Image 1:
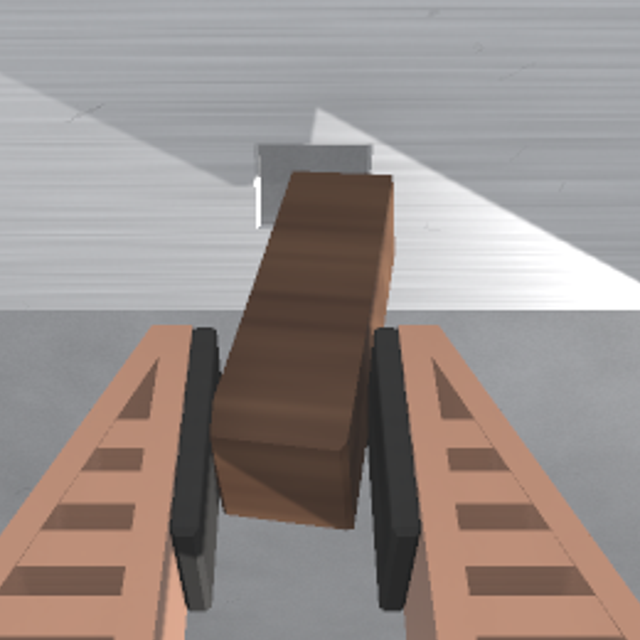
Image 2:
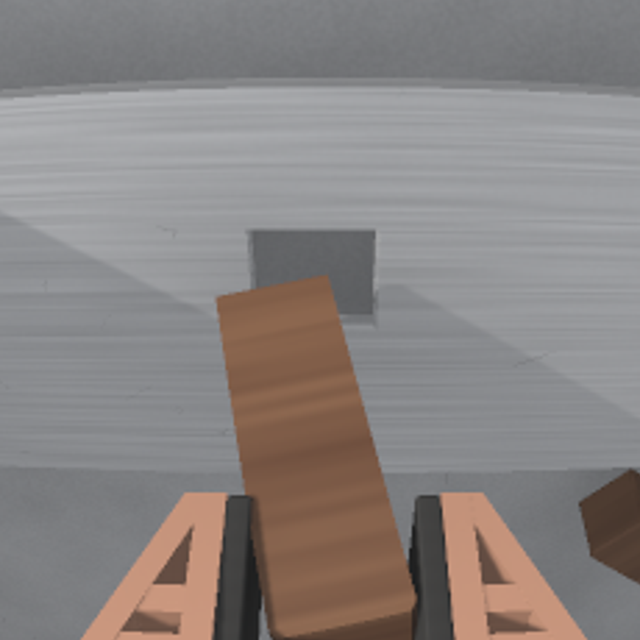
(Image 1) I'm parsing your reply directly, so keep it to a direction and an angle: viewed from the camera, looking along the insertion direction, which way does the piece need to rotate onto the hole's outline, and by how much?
clockwise 6°
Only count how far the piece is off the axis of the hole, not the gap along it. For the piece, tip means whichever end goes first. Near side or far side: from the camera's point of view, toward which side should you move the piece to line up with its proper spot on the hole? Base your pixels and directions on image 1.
Far side
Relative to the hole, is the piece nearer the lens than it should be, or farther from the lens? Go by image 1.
Nearer
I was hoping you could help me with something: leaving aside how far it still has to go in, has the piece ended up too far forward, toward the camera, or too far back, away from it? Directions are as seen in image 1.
forward
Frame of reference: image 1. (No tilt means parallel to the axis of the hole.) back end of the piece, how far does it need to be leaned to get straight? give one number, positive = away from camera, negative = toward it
+7°
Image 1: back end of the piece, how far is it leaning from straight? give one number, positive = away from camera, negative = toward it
-7°
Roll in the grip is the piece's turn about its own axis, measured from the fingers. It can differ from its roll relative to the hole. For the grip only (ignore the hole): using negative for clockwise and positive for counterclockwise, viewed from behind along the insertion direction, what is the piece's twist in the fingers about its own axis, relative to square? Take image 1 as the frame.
5°
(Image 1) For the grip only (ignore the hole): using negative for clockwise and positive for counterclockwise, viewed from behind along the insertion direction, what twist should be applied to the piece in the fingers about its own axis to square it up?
-5°
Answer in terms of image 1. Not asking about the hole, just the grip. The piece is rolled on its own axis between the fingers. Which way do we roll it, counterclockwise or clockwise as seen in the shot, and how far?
Clockwise, 5°
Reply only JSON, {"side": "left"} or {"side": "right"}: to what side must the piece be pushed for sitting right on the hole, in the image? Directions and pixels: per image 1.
{"side": "left"}
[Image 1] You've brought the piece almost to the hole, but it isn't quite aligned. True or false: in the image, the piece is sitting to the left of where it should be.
False
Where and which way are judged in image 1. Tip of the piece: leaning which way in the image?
Right
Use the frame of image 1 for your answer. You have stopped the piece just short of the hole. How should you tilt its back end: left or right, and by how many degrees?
Right, 11°
